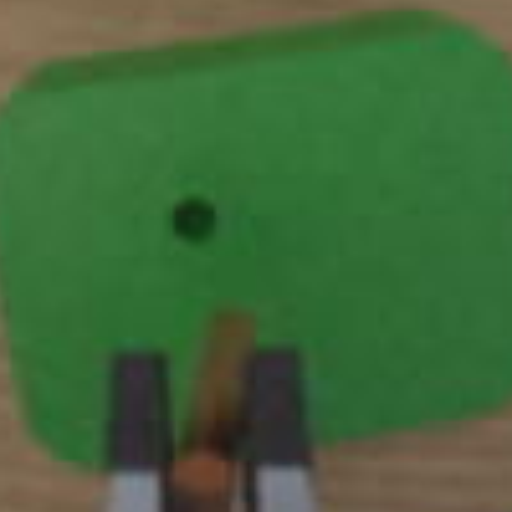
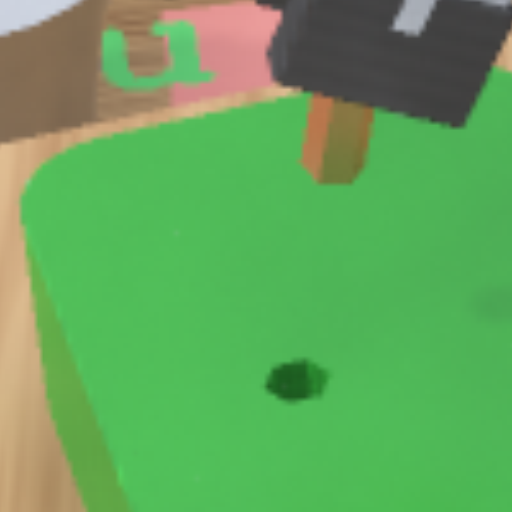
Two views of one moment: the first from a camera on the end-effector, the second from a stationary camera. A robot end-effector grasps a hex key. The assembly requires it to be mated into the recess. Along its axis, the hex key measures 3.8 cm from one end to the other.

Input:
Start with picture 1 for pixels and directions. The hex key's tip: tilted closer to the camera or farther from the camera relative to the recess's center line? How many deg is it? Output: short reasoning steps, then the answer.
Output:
If it were straight, the hex key would be seen about 23° from end-on
It's seen about 34° from end-on
Its tail end leans 34 - 23 = 11° farther from the camera, so its tip points closer to the camera
So: 11 degrees closer
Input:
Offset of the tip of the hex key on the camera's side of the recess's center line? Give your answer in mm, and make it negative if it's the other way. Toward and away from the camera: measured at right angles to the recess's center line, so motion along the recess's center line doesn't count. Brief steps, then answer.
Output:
Picture 1: tip at (233, 323), recess at (193, 220)
Picture 2: tip at (332, 167), recess at (297, 381)
Let g be the gap along the axis, d the offset away from picture 1's camera, and s the offset to the right in picture 1
s ≈ 5.1 mm
In picture 1 it looks 13.7 mm out along the axis: 0.3 g + 0.95 d - 0.05 s = 13.7
In picture 2 it looks 23.0 mm out along the axis: 0.77 g + 0.05 d + 0.64 s = 23.0
Solving: g = 25.2 mm, d = 6.7 mm
So: -6.7
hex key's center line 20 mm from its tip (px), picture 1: (216, 415)
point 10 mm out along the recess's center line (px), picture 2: (290, 312)
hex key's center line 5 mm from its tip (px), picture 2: (337, 134)
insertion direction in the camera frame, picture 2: [0.02, 0.76, 0.65]
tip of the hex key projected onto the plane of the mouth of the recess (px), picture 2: (349, 343)
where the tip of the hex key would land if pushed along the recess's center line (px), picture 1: (229, 260)
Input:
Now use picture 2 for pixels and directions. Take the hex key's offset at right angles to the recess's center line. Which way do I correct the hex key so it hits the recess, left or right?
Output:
left
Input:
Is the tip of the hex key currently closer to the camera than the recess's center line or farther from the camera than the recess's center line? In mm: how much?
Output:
5.6 mm farther
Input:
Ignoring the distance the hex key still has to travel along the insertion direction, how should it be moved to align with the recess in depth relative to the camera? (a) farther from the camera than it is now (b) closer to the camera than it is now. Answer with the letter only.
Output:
b
